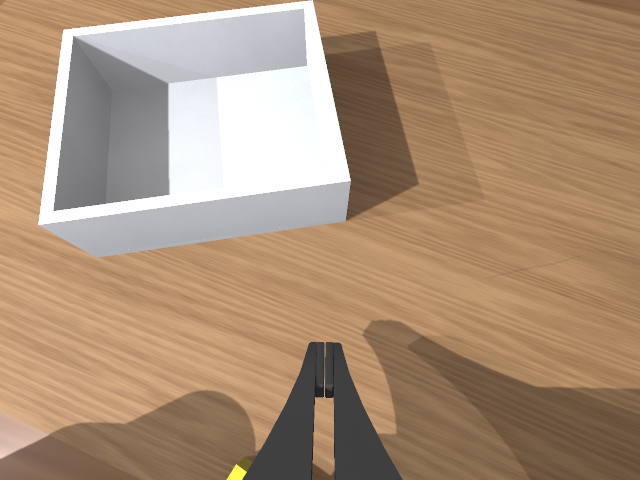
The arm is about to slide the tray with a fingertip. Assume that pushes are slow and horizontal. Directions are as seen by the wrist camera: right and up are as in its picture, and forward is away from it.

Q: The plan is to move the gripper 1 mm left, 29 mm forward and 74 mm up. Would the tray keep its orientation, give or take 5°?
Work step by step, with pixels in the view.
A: The push goes from [325, 347] to [320, 122].
In the view, it goes mostly up.
The center of mass is at [209, 133]. Projected to the push's height, it's at [202, 118].
The push's line passes right of the center of mass.
Pushing up, right of the center of mass, turns it counterclockwise.
Answer: No.
